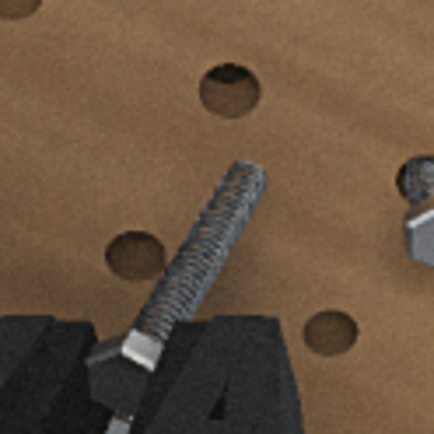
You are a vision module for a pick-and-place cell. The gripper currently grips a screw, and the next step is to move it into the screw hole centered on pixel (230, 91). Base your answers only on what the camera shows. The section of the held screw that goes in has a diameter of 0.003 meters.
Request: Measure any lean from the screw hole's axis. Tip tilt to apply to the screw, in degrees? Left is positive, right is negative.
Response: +18°
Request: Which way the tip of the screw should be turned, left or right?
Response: It should be turned to the left.
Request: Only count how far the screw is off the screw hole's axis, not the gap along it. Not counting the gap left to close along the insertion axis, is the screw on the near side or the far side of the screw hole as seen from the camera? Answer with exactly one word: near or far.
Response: far
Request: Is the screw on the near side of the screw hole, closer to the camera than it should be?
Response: No
